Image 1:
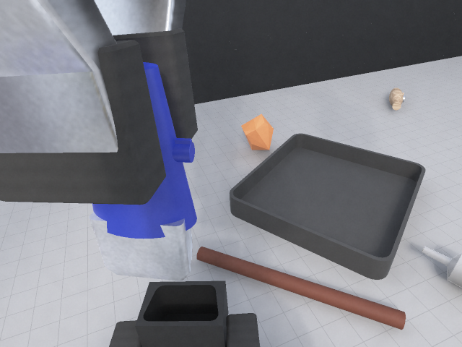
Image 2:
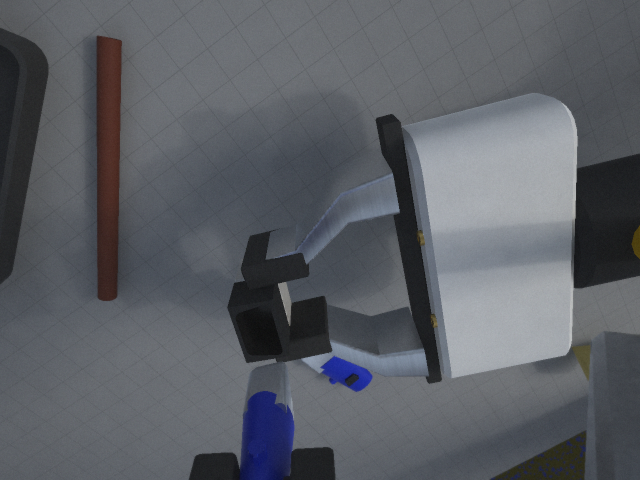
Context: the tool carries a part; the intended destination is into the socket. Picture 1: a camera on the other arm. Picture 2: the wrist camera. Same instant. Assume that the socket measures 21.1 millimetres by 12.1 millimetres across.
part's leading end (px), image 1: (155, 262)
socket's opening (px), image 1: (183, 302)
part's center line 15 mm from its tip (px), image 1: (144, 213)
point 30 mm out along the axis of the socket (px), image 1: (166, 220)
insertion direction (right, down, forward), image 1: [0.06, 0.87, 0.49]
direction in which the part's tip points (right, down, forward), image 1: [0.02, 0.86, 0.51]
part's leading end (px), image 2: (272, 385)
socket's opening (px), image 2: (259, 332)
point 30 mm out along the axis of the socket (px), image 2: (248, 404)
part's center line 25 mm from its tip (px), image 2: (265, 462)
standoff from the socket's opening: 21.5 mm
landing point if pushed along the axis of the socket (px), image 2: (276, 337)
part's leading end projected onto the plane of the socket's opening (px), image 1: (169, 318)

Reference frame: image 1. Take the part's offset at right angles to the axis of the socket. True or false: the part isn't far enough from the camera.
True

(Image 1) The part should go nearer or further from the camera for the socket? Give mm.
Further, 3.9 mm.

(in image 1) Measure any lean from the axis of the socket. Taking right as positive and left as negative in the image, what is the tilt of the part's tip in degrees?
-2°

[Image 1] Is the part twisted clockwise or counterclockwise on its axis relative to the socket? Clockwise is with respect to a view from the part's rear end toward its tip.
clockwise

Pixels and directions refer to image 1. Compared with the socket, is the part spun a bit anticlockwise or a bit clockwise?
clockwise

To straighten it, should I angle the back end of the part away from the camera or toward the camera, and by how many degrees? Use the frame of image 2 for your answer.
Away from the camera, 2 degrees

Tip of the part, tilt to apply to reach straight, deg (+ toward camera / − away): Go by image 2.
2°

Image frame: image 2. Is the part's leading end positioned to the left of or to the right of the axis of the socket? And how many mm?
right, 6.0 mm

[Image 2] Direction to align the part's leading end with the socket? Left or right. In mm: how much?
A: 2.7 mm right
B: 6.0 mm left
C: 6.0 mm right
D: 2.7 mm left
B
